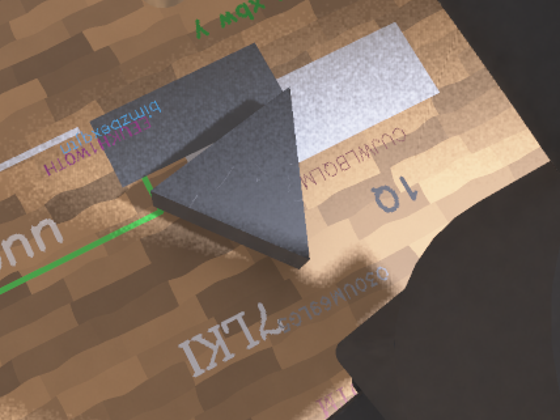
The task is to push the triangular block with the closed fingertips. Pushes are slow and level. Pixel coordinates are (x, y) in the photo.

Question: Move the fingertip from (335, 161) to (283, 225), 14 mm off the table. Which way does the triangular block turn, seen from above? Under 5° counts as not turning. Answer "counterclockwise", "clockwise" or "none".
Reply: clockwise
